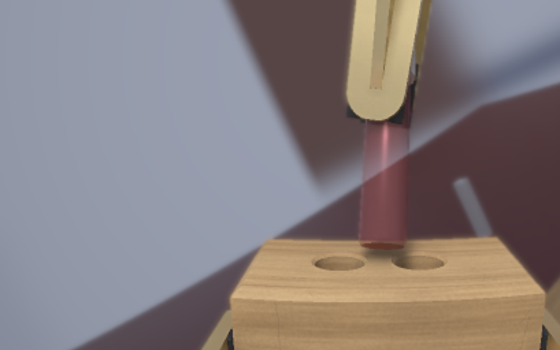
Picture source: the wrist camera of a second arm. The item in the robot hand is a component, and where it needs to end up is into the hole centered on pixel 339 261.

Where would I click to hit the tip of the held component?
[382, 246]
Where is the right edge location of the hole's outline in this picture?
[364, 261]
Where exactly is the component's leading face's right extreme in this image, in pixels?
[403, 247]
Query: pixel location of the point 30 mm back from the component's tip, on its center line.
[387, 136]
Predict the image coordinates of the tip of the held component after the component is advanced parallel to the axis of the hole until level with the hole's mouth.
[382, 262]
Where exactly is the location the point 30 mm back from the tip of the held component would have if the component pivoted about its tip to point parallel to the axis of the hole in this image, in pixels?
[382, 128]
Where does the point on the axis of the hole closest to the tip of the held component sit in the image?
[339, 245]
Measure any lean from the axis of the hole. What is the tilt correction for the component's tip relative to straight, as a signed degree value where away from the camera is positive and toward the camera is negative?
+27°
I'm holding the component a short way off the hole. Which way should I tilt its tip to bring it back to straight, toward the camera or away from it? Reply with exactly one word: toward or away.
away
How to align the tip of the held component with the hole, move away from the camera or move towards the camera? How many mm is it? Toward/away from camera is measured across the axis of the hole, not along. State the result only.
away, 1.1 mm
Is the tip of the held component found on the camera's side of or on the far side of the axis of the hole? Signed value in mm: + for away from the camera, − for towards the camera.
-1.1
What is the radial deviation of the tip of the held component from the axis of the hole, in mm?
10.8 mm
